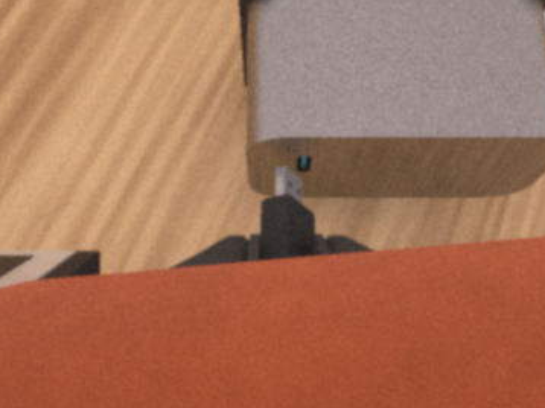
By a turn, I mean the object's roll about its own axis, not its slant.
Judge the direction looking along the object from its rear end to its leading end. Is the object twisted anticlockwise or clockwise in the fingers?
Anticlockwise
